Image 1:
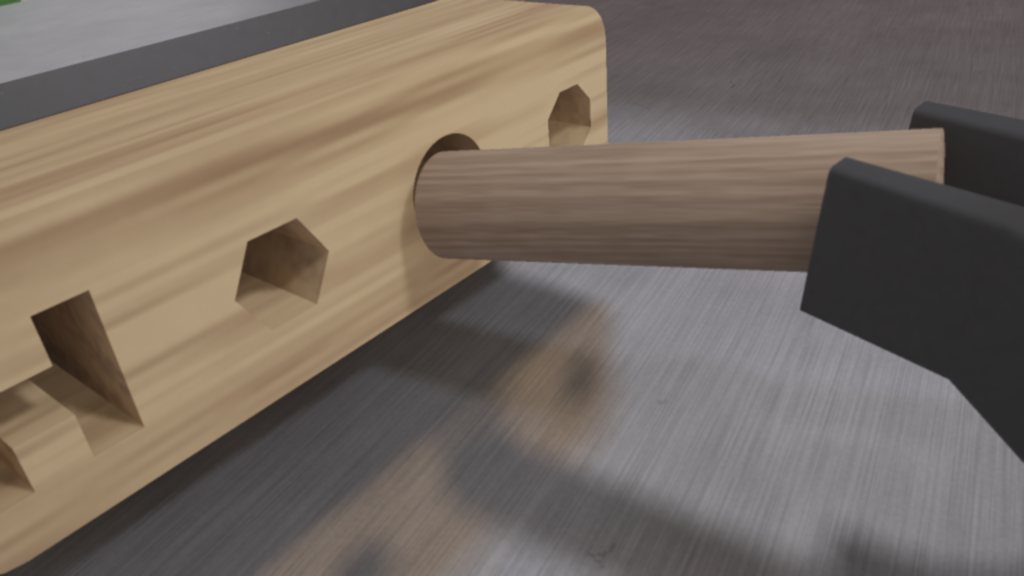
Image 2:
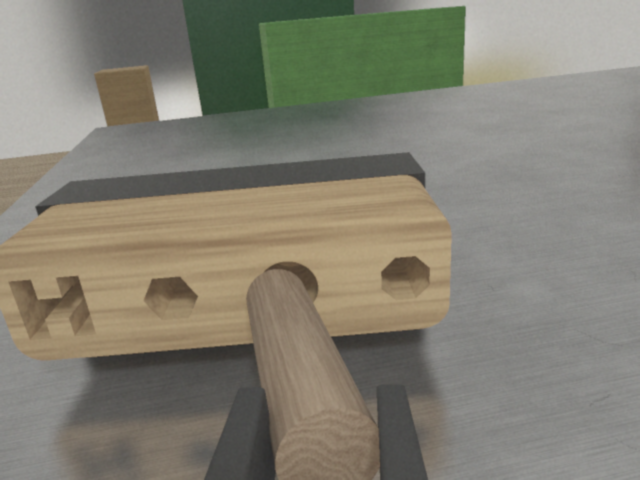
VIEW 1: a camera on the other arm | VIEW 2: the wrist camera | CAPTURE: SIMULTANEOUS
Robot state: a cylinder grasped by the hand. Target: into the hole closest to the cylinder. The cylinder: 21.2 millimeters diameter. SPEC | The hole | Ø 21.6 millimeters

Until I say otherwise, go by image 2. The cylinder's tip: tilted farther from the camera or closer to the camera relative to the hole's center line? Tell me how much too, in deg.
10 degrees farther
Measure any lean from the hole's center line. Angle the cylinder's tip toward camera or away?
toward
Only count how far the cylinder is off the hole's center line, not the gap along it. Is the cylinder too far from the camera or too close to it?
Too far from the camera, by 2.6 mm.
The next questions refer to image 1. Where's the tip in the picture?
(447, 205)
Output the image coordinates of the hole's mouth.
(451, 186)
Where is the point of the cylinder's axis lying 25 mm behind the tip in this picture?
(559, 204)
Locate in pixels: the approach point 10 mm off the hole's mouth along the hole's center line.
(488, 196)
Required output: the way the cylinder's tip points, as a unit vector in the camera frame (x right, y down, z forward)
[-0.86, -0.05, 0.51]
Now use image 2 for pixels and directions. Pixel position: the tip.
(276, 298)
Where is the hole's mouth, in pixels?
(288, 288)
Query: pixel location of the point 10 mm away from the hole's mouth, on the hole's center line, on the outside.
(287, 303)
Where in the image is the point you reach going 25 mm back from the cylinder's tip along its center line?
(286, 326)
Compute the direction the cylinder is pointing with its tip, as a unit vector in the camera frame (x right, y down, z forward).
[-0.20, -0.24, 0.95]
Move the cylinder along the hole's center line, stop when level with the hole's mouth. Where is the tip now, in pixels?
(276, 294)
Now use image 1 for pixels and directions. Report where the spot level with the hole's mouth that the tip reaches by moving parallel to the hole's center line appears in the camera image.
(438, 202)
